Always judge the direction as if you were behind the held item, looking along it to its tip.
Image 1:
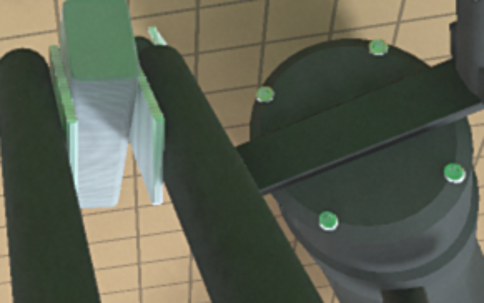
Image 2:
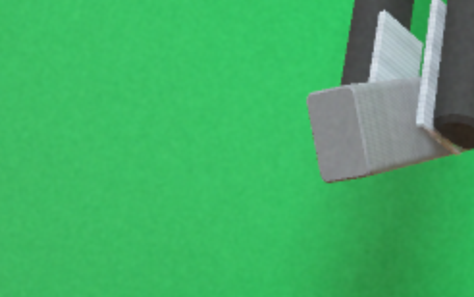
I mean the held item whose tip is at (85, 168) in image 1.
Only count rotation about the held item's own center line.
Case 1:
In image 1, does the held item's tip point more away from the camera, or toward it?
away
